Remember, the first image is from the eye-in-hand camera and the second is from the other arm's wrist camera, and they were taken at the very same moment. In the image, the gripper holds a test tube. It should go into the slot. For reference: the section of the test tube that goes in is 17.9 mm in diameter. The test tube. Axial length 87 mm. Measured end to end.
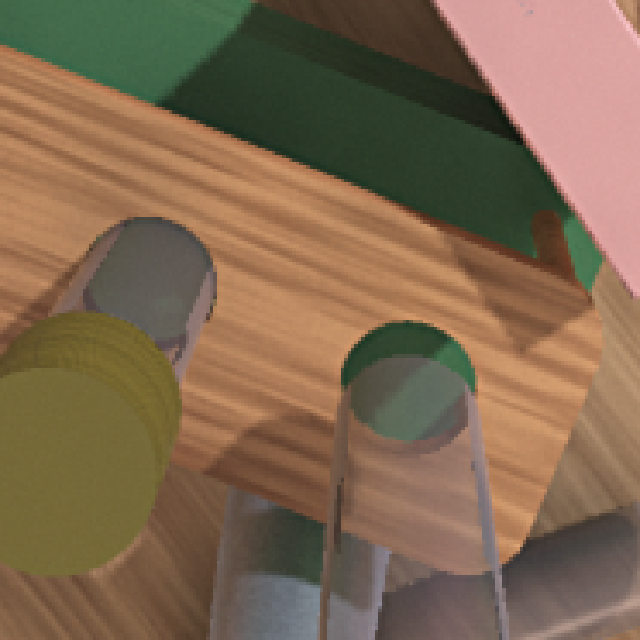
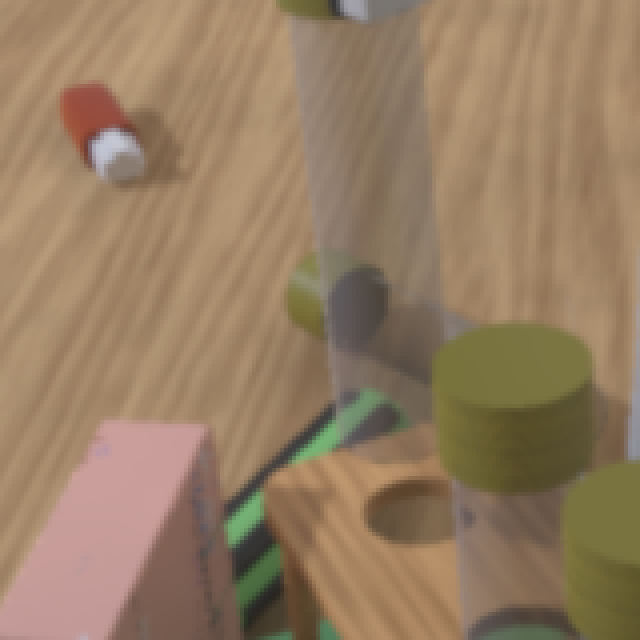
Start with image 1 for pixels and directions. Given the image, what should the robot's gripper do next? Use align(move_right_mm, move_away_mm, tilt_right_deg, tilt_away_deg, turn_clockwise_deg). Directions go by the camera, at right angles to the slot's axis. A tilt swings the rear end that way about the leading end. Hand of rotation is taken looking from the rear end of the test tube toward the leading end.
align(-0.1, 3.3, -2, 0, 0)
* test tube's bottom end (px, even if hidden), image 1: (407, 423)
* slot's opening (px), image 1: (407, 388)
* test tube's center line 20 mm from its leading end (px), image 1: (410, 514)
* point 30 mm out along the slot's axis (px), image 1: (403, 512)
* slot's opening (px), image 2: (420, 510)
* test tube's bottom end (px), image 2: (397, 436)
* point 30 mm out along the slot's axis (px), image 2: (407, 351)
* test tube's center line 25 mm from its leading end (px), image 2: (382, 295)
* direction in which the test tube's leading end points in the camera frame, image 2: [0.12, 0.87, 0.48]
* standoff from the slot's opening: 16.0 mm
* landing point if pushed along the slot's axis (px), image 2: (404, 519)
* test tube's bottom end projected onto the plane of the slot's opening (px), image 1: (409, 364)
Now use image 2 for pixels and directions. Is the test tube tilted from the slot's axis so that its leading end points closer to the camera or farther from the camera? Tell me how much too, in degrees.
1° closer
